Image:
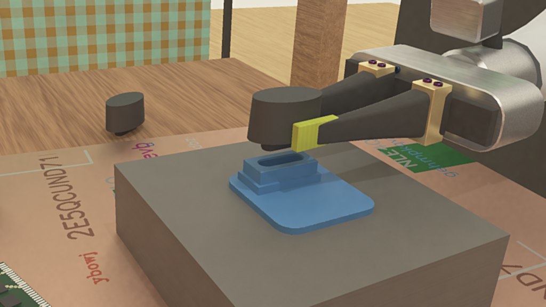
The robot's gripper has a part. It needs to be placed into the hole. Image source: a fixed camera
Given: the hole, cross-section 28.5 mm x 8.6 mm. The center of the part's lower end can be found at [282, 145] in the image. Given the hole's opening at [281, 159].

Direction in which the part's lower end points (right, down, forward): [-0.10, 0.91, 0.40]
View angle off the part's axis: 67 deg
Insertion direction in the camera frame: [-0.07, 0.91, 0.40]
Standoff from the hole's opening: 9.9 mm
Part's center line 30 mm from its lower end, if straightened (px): [286, 94]
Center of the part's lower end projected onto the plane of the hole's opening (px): [280, 162]
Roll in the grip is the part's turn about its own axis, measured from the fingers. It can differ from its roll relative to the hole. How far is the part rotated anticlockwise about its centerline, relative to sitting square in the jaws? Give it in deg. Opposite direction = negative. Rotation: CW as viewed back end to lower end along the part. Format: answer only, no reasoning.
0
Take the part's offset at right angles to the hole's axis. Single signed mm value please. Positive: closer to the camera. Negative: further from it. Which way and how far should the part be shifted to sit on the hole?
-3.1
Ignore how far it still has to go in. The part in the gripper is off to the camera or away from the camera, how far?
To the camera, 3.1 mm.
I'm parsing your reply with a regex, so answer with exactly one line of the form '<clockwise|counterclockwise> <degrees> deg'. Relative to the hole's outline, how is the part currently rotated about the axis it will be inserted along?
counterclockwise 5 deg
